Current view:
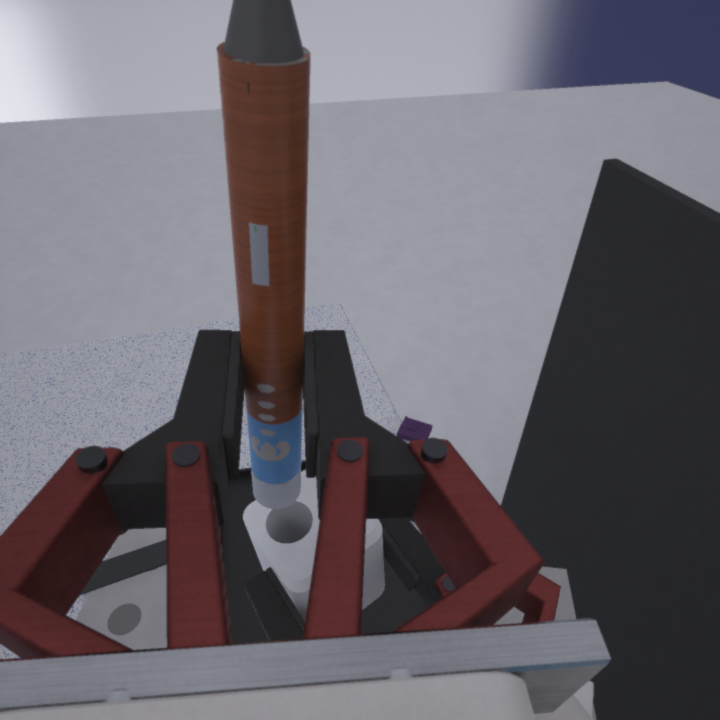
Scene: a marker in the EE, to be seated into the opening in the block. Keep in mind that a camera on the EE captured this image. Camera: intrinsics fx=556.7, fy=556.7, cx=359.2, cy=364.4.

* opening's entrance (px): (289, 521)
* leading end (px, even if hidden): (277, 490)
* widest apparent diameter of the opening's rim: 48 px
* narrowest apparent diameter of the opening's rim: 41 px
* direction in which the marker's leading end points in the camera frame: [-0.09, 0.72, 0.69]
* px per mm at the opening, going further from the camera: 2.9
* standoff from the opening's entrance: 18 mm
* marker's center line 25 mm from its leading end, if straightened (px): (261, 436)
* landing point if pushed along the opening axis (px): (286, 521)

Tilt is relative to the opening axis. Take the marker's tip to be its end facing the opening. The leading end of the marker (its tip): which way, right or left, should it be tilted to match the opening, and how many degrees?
Right, 8°

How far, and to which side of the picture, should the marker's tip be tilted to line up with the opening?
8° to the right
